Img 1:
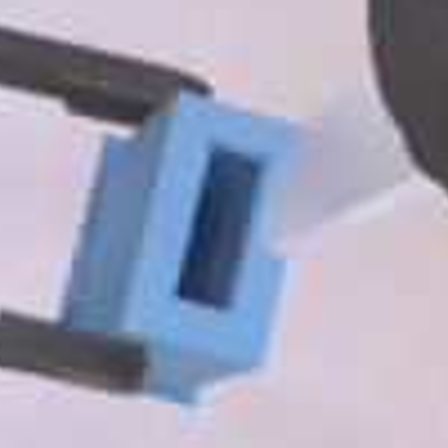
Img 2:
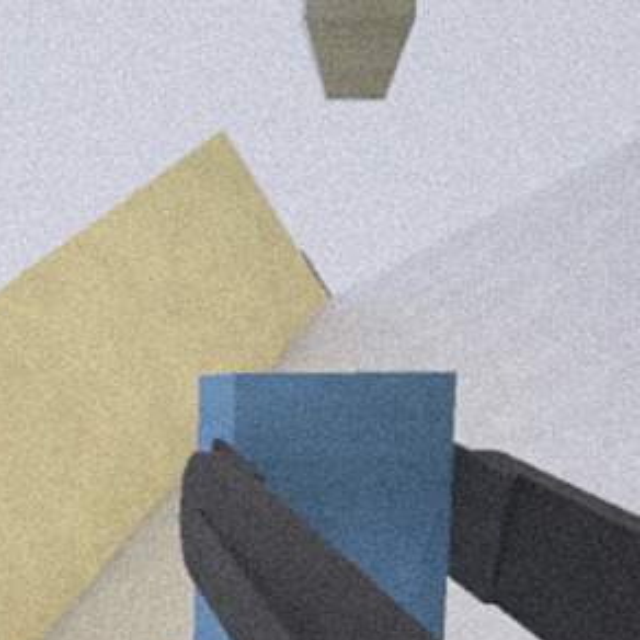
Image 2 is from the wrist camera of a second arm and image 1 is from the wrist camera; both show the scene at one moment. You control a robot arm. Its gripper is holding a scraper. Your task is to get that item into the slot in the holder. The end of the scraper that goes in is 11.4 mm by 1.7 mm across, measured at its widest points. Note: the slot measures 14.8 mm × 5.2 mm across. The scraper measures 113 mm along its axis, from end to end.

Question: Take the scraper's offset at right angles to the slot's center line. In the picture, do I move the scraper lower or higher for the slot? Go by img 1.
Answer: Move it higher in the picture.

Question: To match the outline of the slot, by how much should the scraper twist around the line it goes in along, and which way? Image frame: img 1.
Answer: Anticlockwise, 3.8°.

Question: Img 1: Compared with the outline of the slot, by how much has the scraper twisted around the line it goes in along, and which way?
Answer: Clockwise, 3.8°.

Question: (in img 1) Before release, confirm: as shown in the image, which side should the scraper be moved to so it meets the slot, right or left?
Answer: Right

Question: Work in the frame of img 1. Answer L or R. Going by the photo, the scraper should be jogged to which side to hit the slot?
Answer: R
